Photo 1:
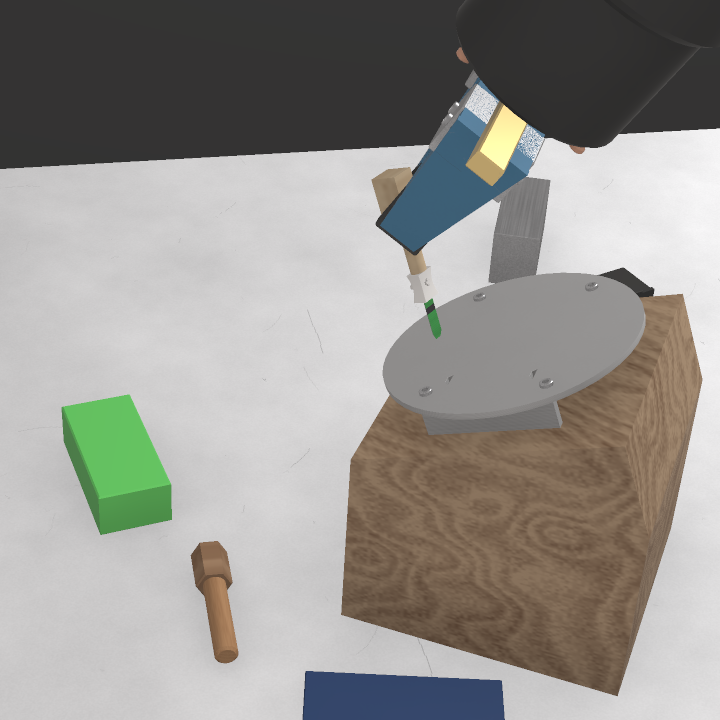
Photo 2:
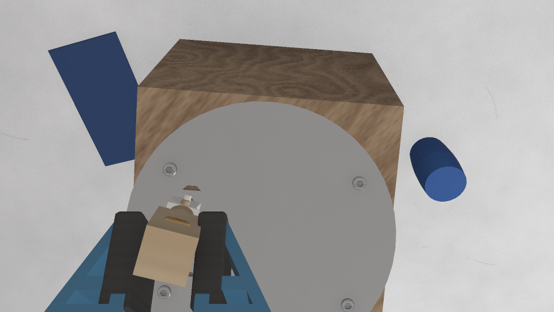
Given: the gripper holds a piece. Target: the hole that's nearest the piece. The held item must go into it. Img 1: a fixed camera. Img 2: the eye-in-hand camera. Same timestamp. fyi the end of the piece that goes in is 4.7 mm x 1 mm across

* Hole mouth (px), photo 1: (448, 380)
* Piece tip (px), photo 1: (437, 337)
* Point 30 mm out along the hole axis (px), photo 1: (423, 300)
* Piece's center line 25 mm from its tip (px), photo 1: (417, 265)
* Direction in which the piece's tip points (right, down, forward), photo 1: [0.28, 0.90, 0.34]
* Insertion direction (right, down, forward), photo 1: [0.29, 0.85, 0.45]
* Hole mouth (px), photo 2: (191, 187)
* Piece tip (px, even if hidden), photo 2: (187, 198)
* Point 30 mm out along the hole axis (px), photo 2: (170, 209)
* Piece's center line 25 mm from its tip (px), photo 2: (180, 216)
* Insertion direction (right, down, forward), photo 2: [0.00, -0.12, 0.99]
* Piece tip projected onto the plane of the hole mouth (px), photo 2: (196, 188)
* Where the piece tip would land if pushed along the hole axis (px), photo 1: (450, 377)

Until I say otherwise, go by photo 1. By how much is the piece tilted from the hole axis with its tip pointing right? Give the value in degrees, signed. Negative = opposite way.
-1

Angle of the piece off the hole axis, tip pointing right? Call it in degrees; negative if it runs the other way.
-1

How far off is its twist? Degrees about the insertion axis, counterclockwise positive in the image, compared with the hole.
-12

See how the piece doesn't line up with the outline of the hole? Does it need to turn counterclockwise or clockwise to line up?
counterclockwise

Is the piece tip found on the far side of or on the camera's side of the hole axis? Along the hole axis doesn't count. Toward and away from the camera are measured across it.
Far side

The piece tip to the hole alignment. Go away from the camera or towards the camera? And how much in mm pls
Towards, 1.4 mm

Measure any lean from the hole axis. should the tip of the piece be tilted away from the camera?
yes

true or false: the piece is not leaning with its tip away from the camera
true
